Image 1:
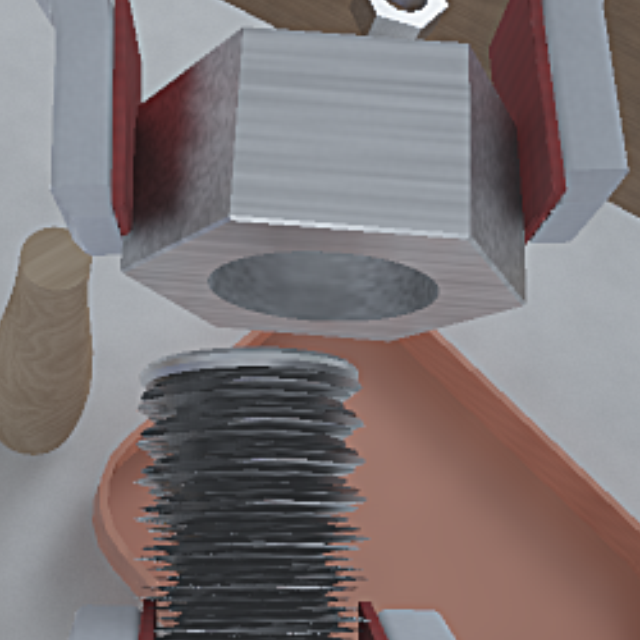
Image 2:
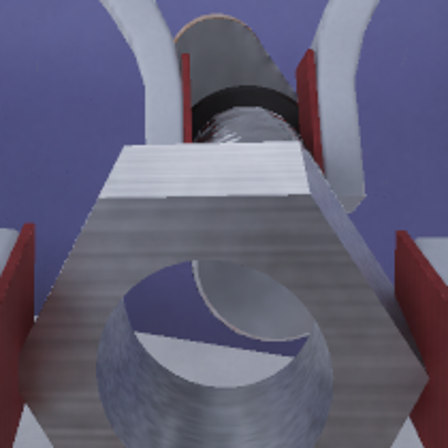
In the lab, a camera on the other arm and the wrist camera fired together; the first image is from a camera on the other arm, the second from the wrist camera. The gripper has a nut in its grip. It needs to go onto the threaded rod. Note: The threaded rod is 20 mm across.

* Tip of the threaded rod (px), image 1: (248, 369)
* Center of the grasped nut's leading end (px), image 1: (321, 289)
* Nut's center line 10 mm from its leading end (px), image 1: (325, 188)
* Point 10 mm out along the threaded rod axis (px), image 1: (245, 262)
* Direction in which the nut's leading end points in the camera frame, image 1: [-0.09, 0.94, -0.33]
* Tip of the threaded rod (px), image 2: (275, 260)
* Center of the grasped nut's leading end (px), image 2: (219, 291)
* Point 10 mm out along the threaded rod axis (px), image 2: (286, 297)
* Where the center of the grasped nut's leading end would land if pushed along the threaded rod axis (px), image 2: (215, 264)
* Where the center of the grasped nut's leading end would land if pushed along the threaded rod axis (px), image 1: (325, 370)
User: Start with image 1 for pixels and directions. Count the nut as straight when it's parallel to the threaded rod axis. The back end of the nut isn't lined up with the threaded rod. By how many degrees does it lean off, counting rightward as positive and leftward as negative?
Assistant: +5°
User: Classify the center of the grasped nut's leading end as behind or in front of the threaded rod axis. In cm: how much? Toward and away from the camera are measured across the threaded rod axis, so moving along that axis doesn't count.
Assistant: Behind, 0.10 cm
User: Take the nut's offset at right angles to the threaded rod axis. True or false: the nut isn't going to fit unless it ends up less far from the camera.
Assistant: True
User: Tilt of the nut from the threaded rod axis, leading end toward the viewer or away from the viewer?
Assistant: Toward
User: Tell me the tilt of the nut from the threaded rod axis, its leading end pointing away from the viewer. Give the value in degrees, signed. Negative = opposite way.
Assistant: -2
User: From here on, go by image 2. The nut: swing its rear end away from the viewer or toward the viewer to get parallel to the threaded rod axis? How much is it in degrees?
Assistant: Toward, 1°
